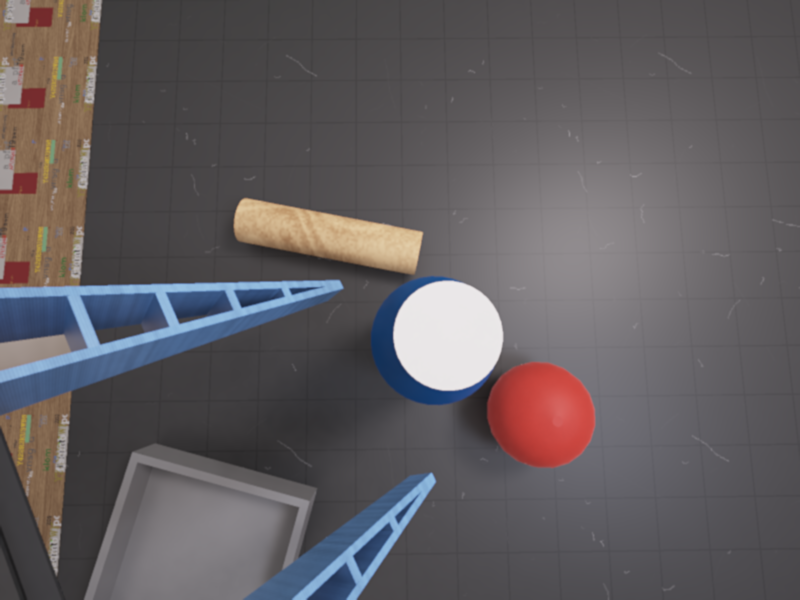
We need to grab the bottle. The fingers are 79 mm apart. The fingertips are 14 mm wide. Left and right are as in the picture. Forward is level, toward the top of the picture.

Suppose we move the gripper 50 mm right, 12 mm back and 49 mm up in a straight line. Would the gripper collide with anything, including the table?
Yes
